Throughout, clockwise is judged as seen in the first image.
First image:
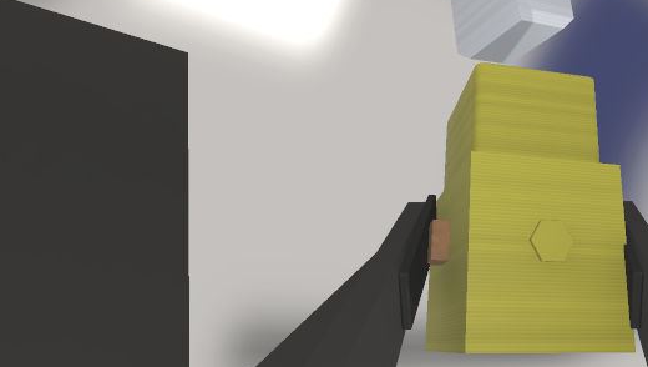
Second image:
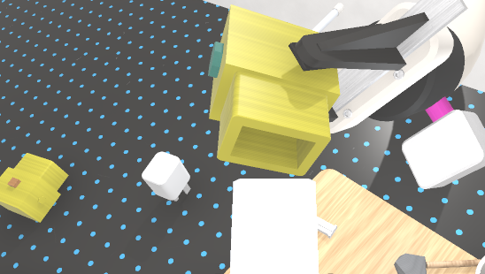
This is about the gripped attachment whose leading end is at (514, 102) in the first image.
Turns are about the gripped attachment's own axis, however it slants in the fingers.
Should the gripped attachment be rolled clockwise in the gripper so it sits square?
No
